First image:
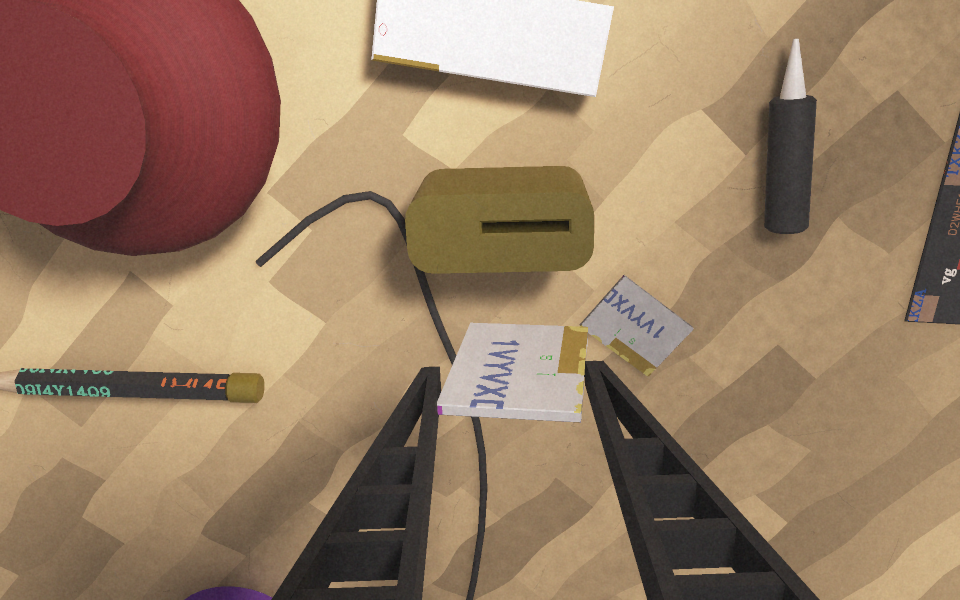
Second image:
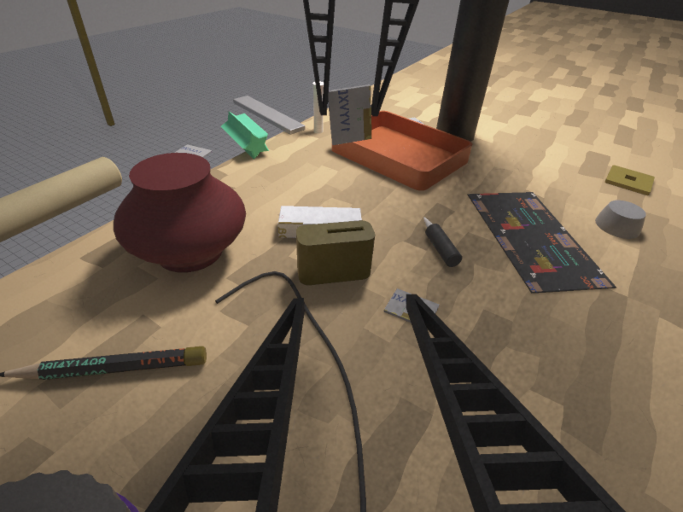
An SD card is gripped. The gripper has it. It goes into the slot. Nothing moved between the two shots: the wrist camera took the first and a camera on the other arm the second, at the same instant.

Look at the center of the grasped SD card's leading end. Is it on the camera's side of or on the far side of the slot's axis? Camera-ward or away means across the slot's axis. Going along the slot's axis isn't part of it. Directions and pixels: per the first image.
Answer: Far side
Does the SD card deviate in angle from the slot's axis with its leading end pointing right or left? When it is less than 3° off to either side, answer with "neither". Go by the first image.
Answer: Right
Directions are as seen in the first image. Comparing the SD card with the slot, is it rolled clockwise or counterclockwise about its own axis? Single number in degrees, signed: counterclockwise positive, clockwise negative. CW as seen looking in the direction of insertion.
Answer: 0
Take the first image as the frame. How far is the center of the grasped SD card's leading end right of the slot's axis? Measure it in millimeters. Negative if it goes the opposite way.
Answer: +0.1
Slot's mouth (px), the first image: [525, 227]
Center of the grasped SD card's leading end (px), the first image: [528, 328]
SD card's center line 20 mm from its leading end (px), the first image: [516, 377]
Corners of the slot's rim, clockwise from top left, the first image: [481, 223], [569, 221], [569, 232], [481, 233]
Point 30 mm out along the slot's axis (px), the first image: [526, 261]
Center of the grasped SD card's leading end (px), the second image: [351, 141]
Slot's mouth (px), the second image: [345, 229]
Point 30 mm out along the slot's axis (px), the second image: [347, 193]
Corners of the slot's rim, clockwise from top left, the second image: [327, 230], [362, 227], [363, 229], [328, 232]
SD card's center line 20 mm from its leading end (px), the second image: [350, 109]
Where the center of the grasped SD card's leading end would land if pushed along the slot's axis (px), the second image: [346, 231]
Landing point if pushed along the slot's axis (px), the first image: [525, 234]
